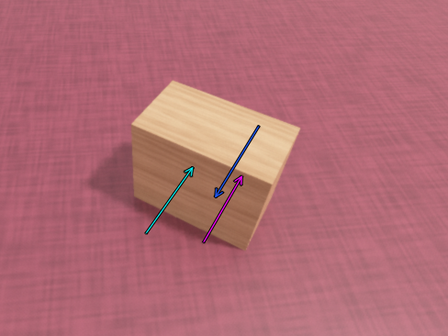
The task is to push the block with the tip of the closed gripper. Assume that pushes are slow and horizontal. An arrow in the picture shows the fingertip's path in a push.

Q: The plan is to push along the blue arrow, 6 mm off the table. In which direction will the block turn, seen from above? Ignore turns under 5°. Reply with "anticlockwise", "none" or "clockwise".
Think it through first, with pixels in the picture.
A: The push goes from [258, 126] to [215, 196].
In the picture, it goes mostly down.
The center of mass is at [209, 165]. Projected to the push's height, it's at [204, 190].
The push's line passes right of the center of mass.
Pushing down, right of the center of mass, turns it clockwise.
Answer: clockwise
